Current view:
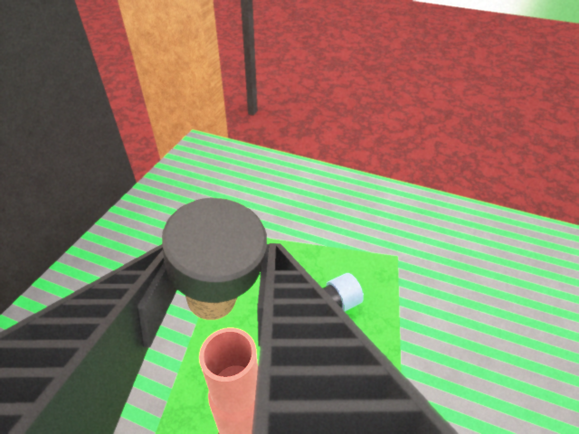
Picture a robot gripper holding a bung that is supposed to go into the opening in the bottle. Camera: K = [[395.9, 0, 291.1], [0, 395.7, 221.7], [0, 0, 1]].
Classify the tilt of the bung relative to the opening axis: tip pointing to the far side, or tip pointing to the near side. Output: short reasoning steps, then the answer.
Tip at x=211, y=297
30 mm back along its center line: x=215, y=245
If it were straight, that would be at x=198, y=236
The difference has a component of 11.8 px to the near side
At about 2.72 px/mm, that's 11.8 / 2.72 = 4.3 mm
Its top leans asin(4.3 / 30) = 8° that way, so its tip points to the far side
Final answer: Far side
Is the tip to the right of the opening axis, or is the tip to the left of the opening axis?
Left
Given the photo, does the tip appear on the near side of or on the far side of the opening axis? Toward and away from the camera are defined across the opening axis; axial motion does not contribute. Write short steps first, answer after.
Tip at x=211, y=297, opening at x=227, y=353
Gap along the axis ≈ 48.7 mm
Pushed straight in, it lands at x=226, y=363
Its miss has a component of 9.0 px to the near side
Scale that way ≈ 2.23 px/mm
Offset = 9.0 / 2.23 = 4.0 mm
Final answer: Near side
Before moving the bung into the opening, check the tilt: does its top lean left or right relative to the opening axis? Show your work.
Tip at x=211, y=297
30 mm back along its center line: x=215, y=245
If it were straight, that would be at x=198, y=236
The difference has a component of 14.6 px right
At about 3.78 px/mm, that's 14.6 / 3.78 = 3.9 mm
Its top leans asin(3.9 / 30) = 7° that way, so its tip points left
Final answer: Right
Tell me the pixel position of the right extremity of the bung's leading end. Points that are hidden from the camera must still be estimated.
x=235, y=293
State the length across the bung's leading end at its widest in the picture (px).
49 px
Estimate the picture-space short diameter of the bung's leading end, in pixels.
43 px
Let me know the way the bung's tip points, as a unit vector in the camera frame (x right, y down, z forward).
[-0.19, 0.61, 0.77]
